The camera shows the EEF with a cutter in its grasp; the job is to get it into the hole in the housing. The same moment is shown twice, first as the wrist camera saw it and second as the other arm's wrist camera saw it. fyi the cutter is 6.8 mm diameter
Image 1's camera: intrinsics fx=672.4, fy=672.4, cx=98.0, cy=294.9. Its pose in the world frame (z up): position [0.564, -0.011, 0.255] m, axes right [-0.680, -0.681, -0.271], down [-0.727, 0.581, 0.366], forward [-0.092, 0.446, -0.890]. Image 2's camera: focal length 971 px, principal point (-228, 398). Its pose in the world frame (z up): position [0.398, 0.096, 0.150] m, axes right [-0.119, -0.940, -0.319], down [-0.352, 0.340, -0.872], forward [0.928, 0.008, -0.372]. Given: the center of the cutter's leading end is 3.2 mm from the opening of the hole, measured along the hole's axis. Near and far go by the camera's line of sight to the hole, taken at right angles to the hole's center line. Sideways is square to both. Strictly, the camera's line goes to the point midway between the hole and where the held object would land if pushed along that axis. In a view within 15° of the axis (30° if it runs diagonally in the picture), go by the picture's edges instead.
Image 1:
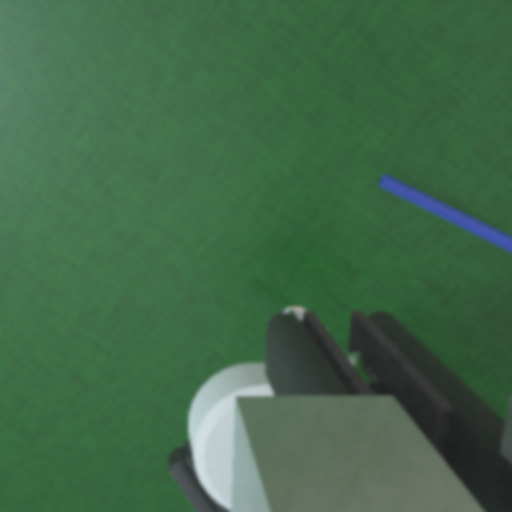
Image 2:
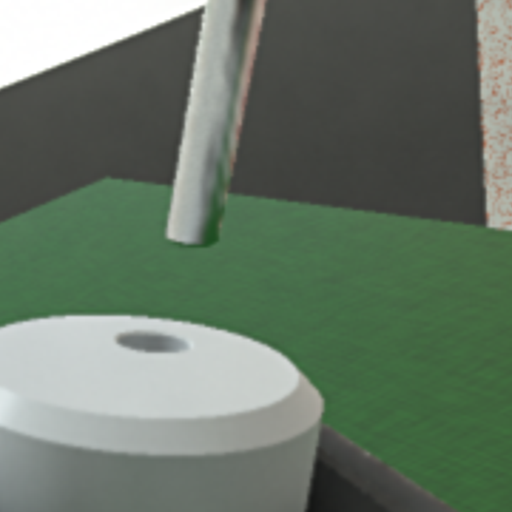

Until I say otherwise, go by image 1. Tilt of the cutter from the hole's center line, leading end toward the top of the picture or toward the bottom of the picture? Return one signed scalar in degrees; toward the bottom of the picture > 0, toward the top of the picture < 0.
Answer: 0

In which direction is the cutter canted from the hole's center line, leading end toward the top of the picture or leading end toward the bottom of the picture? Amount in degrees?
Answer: 0°

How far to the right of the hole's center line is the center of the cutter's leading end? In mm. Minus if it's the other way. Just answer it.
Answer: -6

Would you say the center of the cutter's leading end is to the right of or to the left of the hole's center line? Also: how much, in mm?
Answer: left, 6 mm

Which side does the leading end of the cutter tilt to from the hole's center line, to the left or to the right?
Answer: left

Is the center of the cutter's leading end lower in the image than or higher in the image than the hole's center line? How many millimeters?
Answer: higher, 36 mm
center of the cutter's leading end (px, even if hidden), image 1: (256, 292)
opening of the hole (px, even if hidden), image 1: (270, 429)
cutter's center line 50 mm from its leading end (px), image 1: (325, 349)
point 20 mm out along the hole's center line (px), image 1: (287, 463)
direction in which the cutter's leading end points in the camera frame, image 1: [0.00, -0.19, 0.98]
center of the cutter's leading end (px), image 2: (191, 242)
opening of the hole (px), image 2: (153, 341)
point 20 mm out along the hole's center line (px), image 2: (174, 153)
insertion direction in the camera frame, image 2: [0.04, 0.93, 0.36]
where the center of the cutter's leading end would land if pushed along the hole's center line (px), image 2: (188, 265)
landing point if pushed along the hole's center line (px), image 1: (254, 290)
